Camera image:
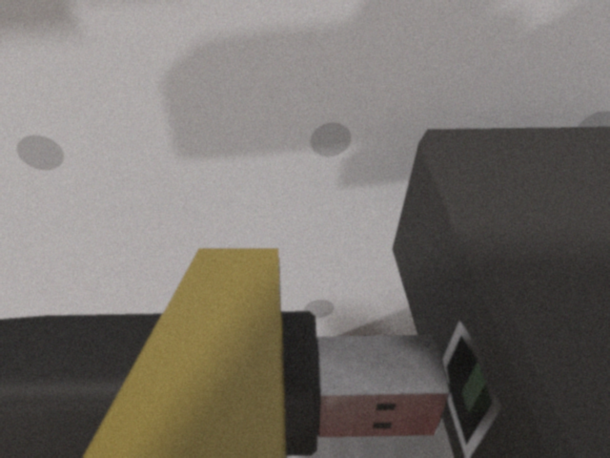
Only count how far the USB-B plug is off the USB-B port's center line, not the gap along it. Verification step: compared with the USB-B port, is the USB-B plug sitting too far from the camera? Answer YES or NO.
YES
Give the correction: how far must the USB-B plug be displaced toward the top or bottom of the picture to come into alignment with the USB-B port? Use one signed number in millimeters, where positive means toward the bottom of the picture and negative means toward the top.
+0.7 mm
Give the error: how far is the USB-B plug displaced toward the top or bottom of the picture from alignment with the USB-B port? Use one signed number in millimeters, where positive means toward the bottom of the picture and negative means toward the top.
-0.7 mm
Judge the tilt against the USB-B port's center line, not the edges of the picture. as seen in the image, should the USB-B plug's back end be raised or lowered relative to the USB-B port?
it should be lowered.
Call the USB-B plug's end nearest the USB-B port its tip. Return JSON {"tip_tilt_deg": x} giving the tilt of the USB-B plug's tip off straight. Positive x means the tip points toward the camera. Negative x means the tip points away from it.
{"tip_tilt_deg": 5}
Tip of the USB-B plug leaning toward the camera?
Yes
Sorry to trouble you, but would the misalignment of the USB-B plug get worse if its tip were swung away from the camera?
No
